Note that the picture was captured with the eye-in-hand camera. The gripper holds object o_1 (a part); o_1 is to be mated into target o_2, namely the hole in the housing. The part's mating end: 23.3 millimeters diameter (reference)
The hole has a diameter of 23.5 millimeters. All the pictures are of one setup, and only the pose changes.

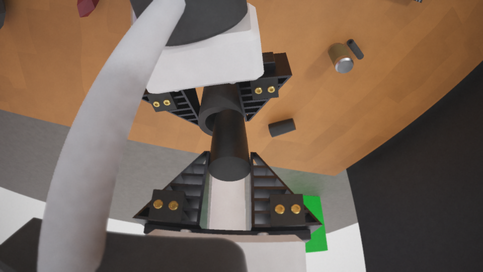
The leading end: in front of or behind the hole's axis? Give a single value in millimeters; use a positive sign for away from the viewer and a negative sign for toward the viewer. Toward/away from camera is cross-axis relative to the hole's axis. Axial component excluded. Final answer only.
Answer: -8

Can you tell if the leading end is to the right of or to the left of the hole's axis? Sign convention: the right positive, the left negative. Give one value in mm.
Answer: 6
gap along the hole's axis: 4 mm

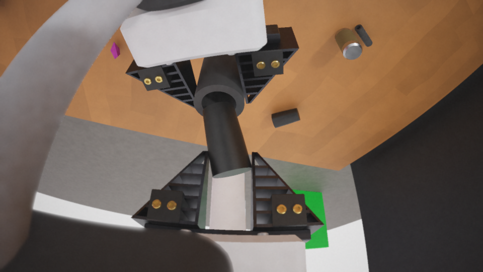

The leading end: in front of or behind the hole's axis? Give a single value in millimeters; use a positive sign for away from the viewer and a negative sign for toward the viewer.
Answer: 0

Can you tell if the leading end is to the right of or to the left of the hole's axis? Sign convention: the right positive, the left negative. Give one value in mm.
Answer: 0
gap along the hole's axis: 5 mm

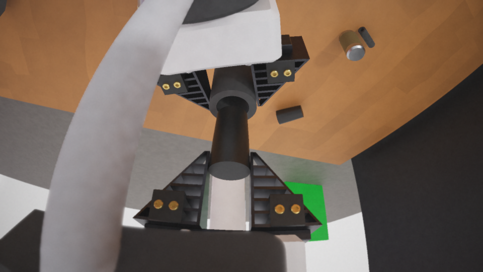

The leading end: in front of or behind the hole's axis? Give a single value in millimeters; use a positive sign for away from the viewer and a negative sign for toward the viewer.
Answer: 0

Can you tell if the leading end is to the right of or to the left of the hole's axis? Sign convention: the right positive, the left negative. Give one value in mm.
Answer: 0
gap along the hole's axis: 8 mm

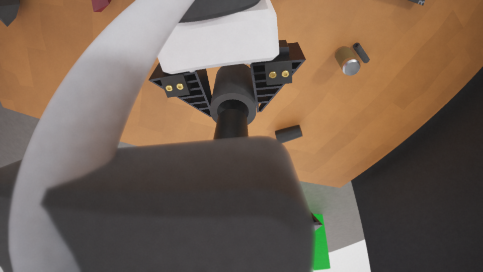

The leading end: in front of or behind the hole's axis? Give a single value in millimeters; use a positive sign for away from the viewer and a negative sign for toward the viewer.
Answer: 0

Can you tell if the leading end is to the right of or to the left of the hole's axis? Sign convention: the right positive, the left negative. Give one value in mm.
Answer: 0
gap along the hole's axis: 9 mm

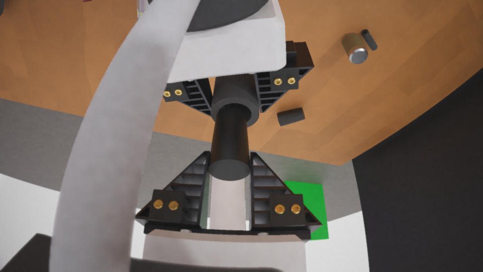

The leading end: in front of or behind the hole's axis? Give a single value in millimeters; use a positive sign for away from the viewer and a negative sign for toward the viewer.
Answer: 1

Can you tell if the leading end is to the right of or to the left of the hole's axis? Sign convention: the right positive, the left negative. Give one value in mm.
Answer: -3
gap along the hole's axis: 2 mm

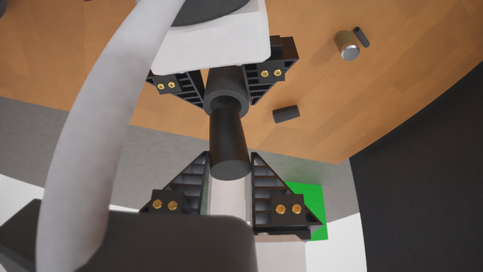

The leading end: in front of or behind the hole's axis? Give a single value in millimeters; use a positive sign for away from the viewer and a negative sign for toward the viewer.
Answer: -2

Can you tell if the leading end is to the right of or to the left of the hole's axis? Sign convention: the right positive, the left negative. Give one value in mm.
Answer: 0
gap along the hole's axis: 12 mm

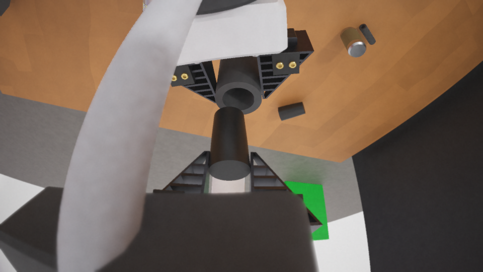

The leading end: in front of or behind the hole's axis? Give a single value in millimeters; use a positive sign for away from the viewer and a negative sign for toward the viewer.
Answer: 3

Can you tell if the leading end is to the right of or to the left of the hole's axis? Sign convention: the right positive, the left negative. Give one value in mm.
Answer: -6
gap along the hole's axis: 15 mm

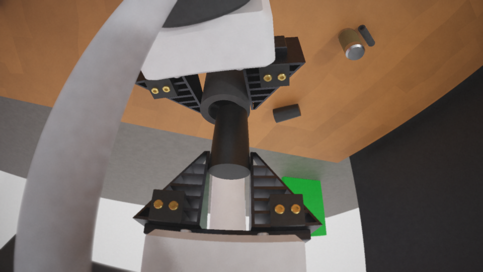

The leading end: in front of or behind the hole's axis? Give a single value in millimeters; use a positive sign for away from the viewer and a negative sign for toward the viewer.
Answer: 0

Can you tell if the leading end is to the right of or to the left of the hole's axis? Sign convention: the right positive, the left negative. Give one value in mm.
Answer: 5
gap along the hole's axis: 1 mm
